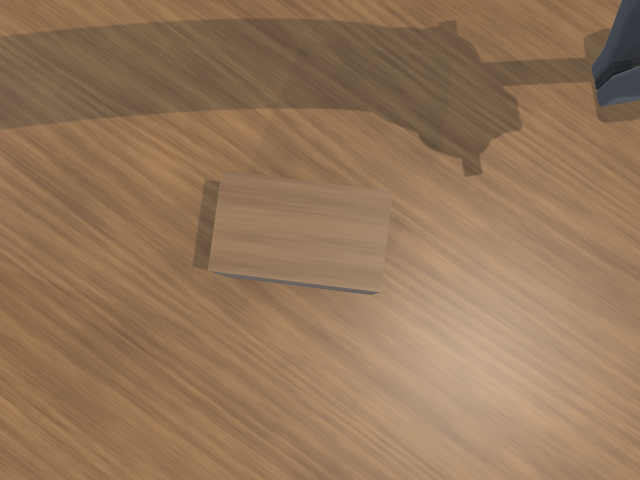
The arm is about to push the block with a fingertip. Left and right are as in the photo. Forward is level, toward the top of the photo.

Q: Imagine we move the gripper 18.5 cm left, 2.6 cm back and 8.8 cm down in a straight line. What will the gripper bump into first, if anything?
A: The block
